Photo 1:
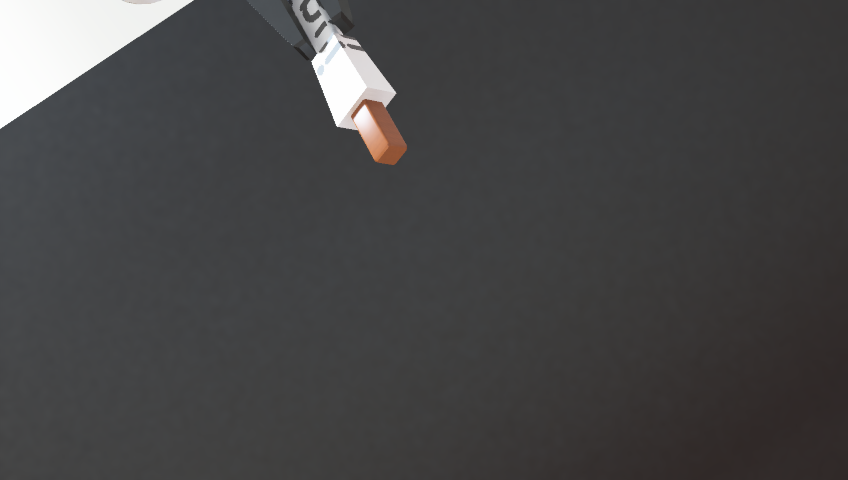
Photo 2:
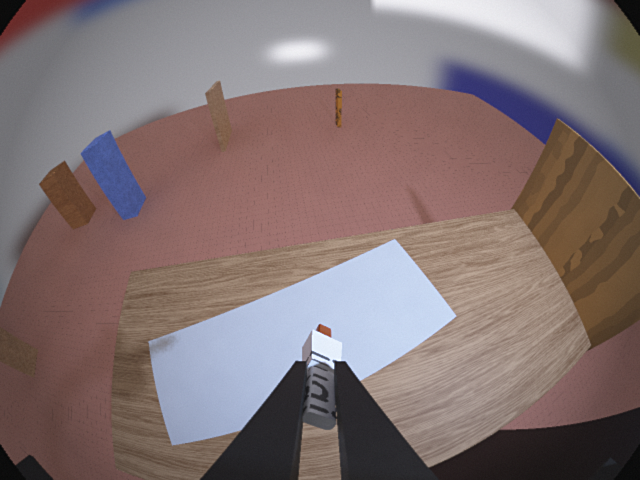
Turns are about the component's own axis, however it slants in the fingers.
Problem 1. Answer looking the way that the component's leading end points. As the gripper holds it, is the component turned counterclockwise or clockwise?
Clockwise
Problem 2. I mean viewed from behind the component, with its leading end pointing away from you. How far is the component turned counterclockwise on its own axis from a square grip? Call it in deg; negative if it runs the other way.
-27
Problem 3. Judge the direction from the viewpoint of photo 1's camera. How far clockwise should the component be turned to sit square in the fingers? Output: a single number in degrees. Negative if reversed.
27
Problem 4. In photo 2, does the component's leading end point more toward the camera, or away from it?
Away
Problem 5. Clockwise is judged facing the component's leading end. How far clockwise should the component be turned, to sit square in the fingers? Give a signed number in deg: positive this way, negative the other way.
27
